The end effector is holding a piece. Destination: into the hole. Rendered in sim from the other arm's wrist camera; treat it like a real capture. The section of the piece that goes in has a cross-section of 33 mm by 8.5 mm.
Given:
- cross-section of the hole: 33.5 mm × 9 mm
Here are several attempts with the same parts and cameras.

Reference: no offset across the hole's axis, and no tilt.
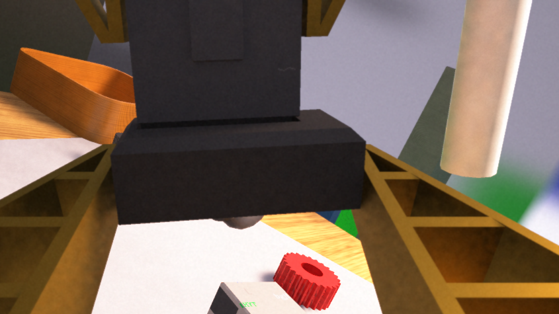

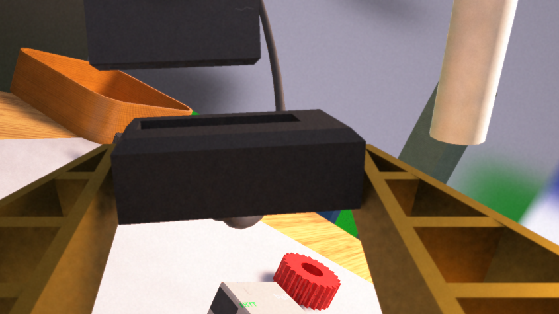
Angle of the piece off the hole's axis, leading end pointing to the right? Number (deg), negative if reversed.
0

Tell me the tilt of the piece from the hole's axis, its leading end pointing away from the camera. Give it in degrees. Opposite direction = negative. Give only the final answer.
-12

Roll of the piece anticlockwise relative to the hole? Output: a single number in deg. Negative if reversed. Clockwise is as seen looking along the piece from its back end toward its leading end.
0

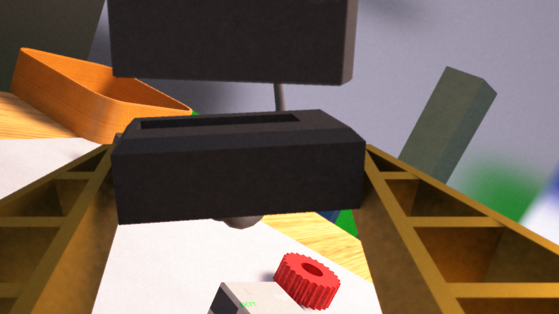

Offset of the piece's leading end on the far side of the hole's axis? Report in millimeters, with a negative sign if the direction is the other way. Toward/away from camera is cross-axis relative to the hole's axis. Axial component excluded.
-30.7

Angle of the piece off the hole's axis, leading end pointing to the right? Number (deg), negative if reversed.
-2

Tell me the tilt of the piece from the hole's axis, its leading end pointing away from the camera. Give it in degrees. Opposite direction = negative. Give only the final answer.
-1

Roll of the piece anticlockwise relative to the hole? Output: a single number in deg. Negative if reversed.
-28

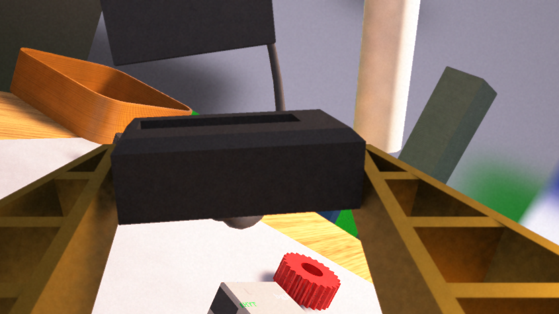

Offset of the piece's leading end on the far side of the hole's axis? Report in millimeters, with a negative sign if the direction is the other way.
4.4

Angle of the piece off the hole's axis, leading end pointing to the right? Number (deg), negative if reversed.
6

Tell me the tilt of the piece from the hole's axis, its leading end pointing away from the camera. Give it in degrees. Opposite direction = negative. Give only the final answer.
1

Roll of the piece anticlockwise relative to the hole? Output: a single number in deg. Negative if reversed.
2

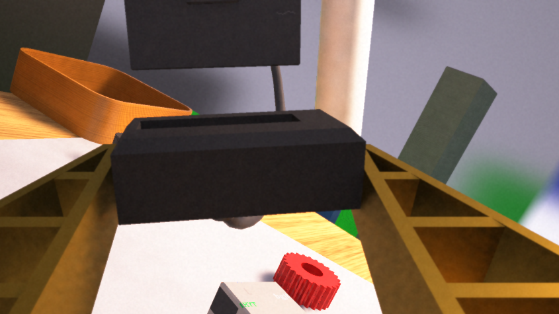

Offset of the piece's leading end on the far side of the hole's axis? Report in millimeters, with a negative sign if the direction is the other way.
0.0

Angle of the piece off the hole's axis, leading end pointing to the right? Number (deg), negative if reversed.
0

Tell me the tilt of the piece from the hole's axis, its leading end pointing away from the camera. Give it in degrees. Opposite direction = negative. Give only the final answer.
-1

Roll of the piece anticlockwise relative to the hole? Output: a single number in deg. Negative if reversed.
-6

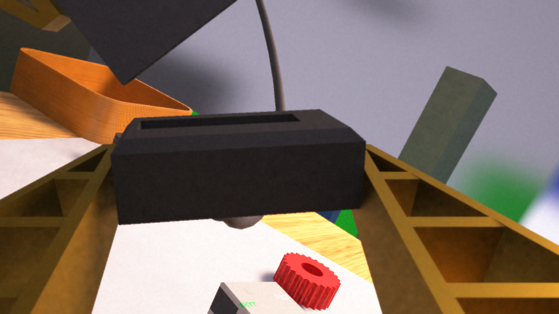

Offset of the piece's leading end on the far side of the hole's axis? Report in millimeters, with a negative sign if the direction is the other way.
-4.0

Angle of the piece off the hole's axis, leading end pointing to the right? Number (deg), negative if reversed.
34

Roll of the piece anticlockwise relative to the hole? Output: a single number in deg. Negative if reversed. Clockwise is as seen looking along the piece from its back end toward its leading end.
1

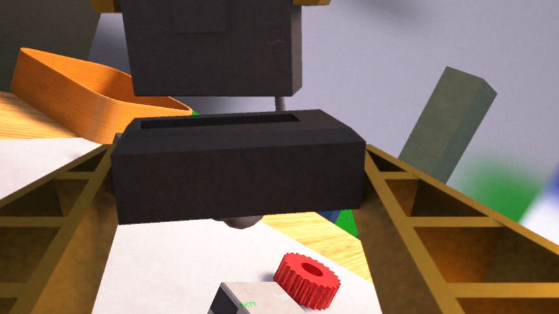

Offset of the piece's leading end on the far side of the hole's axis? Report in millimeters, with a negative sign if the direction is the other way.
-3.1

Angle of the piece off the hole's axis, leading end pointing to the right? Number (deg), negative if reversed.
2

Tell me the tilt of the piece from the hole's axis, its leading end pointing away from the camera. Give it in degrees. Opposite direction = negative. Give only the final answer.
3

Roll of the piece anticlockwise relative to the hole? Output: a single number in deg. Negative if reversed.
-26

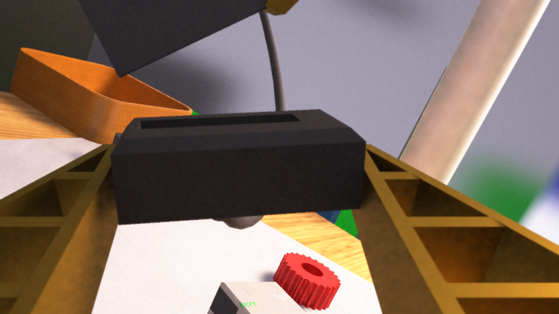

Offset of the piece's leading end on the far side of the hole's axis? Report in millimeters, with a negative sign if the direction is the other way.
3.3

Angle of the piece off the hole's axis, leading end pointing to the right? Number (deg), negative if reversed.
22

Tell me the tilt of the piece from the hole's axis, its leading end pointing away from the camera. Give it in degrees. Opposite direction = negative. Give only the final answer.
1

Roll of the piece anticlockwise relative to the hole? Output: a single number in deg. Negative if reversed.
0
